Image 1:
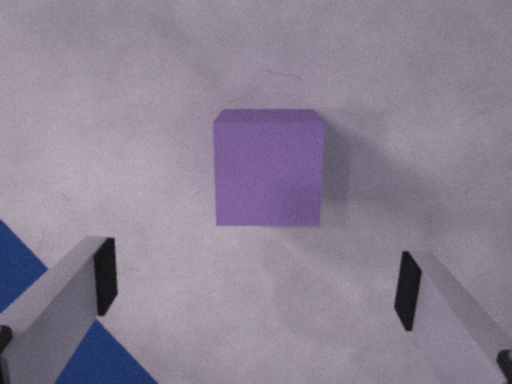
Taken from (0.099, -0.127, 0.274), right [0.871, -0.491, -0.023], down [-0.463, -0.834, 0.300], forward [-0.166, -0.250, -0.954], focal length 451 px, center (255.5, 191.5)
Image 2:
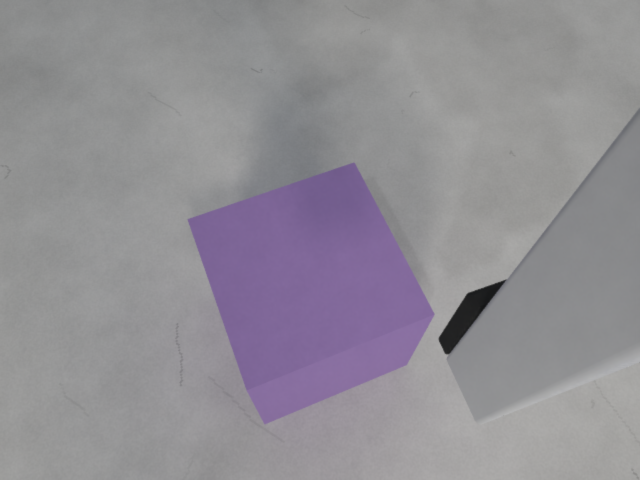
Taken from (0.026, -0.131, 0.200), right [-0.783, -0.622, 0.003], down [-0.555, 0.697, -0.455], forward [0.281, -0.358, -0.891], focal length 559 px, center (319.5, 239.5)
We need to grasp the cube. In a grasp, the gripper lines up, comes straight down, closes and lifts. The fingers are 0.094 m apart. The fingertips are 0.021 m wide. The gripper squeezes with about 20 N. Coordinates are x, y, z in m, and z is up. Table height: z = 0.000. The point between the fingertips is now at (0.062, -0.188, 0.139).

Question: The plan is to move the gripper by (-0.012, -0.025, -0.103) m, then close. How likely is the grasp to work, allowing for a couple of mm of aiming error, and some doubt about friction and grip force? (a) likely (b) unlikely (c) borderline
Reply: b

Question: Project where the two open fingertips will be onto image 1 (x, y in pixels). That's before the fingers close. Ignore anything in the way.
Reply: (182, 227) and (346, 235)

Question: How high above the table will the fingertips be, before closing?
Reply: 0.035 m

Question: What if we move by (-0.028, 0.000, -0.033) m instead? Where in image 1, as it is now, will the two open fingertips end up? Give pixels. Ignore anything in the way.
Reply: (86, 259) and (311, 269)

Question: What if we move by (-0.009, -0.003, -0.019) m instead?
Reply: (119, 260) and (366, 272)

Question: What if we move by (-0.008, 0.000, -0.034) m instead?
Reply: (128, 236) and (357, 246)
